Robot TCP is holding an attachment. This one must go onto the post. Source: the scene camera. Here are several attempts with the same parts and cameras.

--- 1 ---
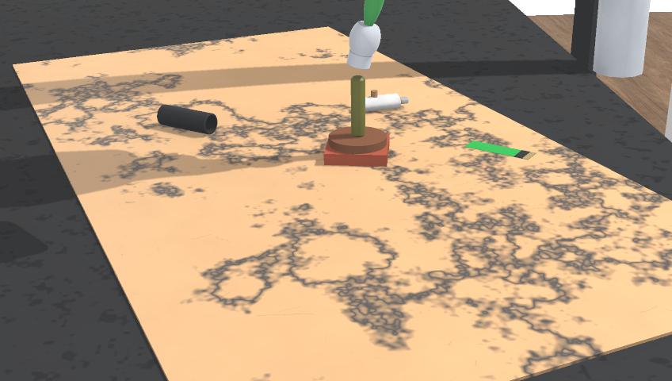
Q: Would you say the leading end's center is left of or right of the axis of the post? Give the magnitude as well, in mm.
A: 0.1 mm right
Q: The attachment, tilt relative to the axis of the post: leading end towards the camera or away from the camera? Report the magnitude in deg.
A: 3° away
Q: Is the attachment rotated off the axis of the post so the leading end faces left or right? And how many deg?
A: 14° left
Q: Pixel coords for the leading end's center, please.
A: (358, 64)
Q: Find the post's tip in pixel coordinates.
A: (358, 76)
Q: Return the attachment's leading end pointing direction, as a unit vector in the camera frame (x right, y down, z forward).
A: [-0.22, 0.87, 0.44]

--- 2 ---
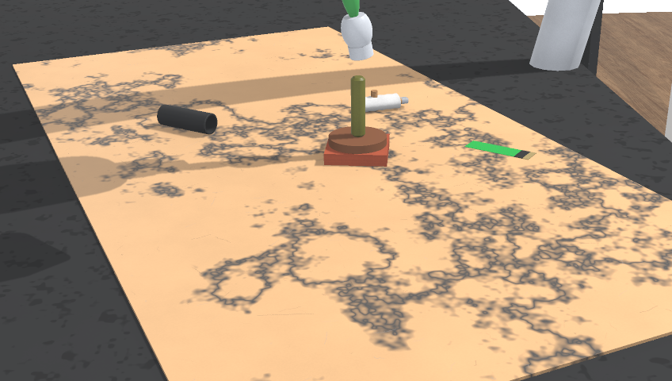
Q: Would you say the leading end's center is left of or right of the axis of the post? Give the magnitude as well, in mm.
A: 2.5 mm right
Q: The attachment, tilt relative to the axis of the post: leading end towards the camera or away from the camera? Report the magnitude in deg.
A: 5° away
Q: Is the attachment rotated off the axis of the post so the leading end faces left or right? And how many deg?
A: 10° right
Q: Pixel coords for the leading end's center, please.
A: (361, 56)
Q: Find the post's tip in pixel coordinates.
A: (358, 76)
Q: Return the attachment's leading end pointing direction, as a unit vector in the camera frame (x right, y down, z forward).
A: [0.20, 0.87, 0.46]

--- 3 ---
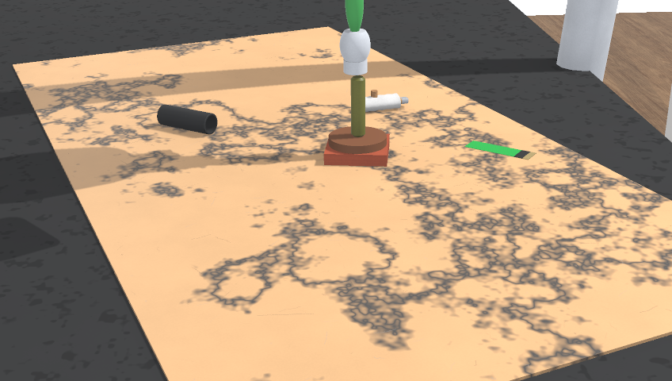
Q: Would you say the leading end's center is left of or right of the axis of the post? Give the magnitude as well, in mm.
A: 1.6 mm left
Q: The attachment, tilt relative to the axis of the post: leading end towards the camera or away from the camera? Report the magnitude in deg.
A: 0°
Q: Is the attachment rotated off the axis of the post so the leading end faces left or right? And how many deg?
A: 1° right
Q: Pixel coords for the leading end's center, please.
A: (355, 72)
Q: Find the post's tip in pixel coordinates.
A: (358, 76)
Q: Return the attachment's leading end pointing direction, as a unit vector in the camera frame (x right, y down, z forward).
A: [0.02, 0.92, 0.40]

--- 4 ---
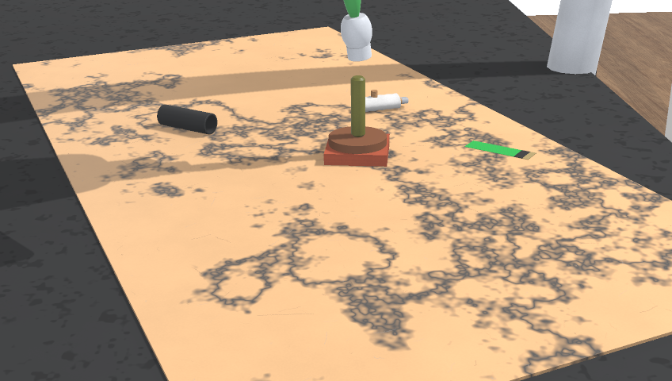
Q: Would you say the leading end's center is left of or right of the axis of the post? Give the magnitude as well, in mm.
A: 1.3 mm right
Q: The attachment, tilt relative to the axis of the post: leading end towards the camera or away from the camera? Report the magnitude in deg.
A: 5° away
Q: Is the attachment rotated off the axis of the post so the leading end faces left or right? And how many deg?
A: 7° right
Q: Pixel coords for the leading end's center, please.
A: (359, 57)
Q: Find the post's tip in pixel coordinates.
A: (358, 76)
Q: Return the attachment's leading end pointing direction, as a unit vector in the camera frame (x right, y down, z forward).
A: [0.14, 0.88, 0.46]

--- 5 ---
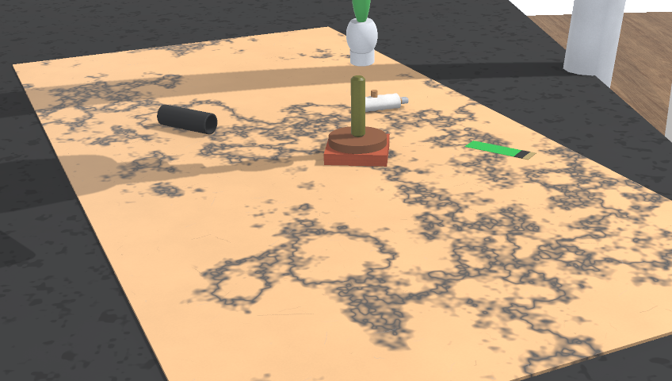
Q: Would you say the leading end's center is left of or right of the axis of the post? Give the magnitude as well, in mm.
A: 2.7 mm right
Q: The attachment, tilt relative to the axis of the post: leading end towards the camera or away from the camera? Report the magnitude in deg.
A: 5° away
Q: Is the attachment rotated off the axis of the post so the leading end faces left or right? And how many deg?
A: 1° right
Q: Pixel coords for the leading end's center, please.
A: (362, 62)
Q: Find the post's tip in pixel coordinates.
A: (358, 76)
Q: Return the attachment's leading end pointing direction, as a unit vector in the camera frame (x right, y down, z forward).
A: [0.03, 0.88, 0.47]

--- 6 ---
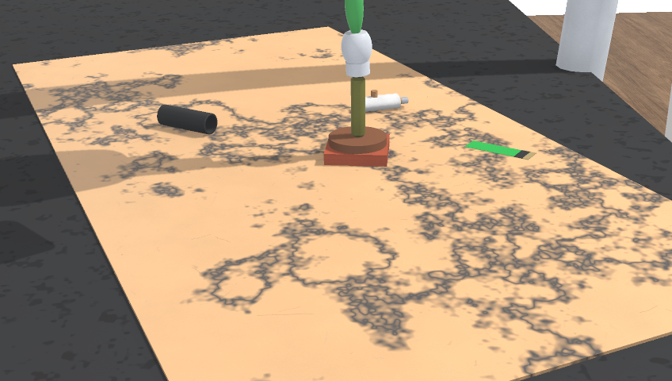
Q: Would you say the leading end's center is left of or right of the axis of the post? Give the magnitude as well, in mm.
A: 0.1 mm right
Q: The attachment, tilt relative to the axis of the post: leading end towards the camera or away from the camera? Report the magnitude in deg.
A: 1° away
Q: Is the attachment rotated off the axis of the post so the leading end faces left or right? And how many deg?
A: 3° right
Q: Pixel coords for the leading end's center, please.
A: (358, 73)
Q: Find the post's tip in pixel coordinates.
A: (358, 76)
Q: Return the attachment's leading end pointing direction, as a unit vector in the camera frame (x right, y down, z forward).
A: [0.07, 0.91, 0.41]

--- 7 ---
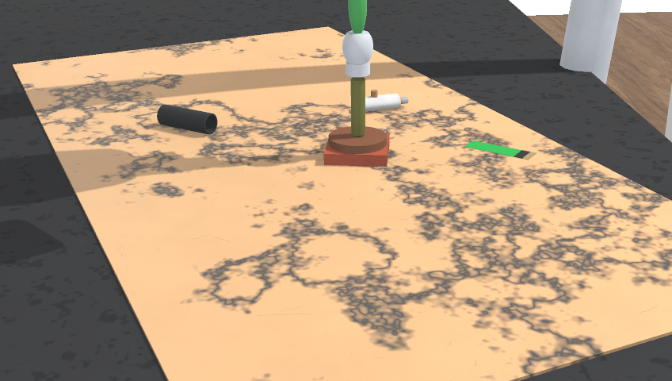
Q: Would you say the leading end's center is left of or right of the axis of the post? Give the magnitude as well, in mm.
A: 0.0 mm
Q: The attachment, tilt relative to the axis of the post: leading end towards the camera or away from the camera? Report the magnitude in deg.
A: 0°
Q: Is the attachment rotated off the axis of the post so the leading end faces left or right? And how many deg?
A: 0°
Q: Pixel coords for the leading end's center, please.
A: (357, 74)
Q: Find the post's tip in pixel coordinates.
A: (358, 76)
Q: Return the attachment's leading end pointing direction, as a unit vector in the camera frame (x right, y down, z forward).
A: [0.01, 0.92, 0.40]

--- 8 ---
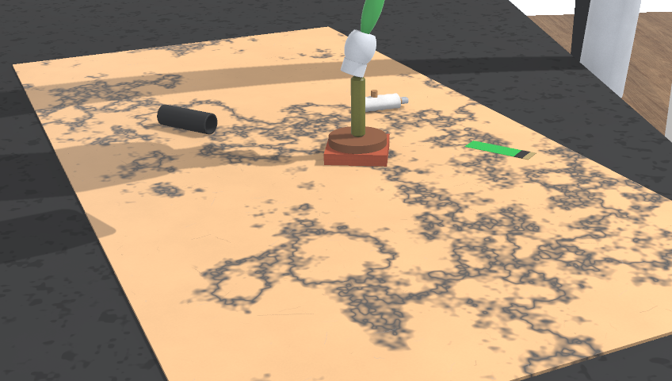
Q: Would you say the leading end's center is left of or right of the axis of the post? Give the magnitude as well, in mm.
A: 4.0 mm left
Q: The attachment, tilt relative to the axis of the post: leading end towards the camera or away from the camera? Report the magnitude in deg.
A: 10° towards
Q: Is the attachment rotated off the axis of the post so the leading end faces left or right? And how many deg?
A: 18° left
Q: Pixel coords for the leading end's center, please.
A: (351, 73)
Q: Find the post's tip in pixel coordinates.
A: (358, 76)
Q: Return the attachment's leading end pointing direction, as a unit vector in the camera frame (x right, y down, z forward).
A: [-0.30, 0.93, 0.22]
